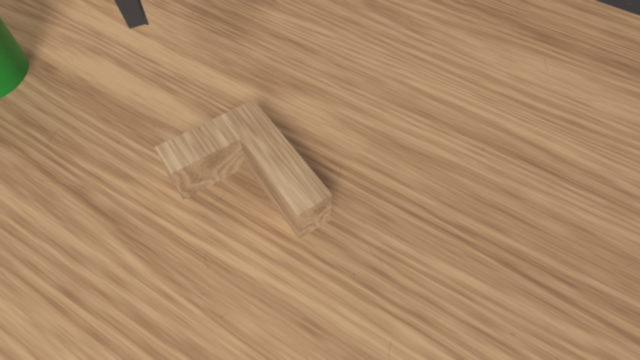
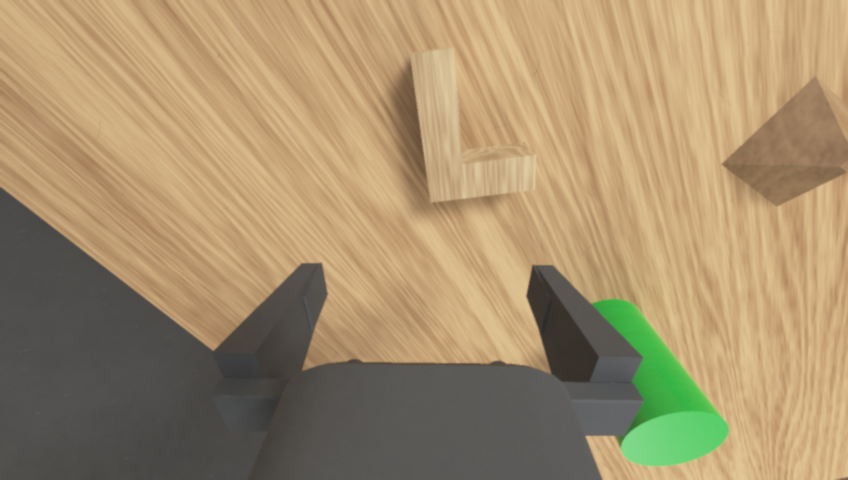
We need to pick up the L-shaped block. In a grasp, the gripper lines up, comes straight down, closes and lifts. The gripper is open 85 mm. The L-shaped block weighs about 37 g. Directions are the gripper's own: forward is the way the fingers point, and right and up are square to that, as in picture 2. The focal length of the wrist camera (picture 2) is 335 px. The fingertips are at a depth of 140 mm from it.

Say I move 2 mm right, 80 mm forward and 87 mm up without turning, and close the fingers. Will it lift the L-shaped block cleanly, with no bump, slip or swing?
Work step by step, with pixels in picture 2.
Open fingertips: [346, 36] and [520, 36]
Their height above the table: 14 mm
Way in: clear.
The fingers overlap it by 12 mm from their tips.
Width at the pads: 20 mm
Once gripped, the pads press on it head-on.
Weight: about 37 g
Center of mass: [459, 142], 48 mm horizontally from the middle of where it's gripped
The pads can hold that.
Answer: Yes.
